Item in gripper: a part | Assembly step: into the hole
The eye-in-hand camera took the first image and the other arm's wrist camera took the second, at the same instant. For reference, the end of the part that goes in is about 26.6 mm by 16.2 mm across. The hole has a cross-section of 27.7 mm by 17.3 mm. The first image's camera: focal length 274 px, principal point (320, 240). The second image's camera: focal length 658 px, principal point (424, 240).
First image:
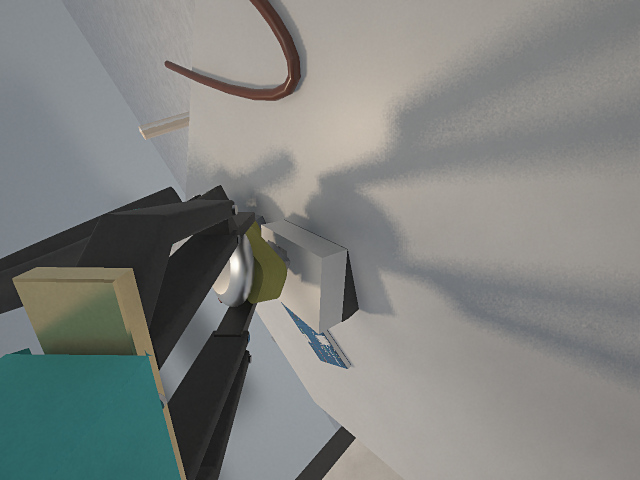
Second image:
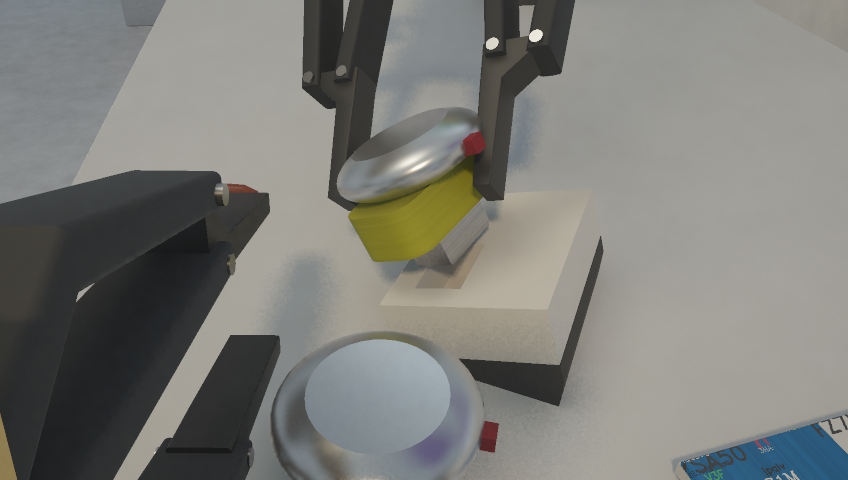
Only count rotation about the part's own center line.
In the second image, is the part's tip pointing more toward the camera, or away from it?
away
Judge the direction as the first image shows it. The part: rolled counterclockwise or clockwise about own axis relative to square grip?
clockwise
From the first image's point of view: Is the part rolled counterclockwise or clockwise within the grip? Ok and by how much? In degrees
clockwise, 16 degrees
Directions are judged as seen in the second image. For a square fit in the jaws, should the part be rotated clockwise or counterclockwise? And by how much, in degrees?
counterclockwise, 16 degrees
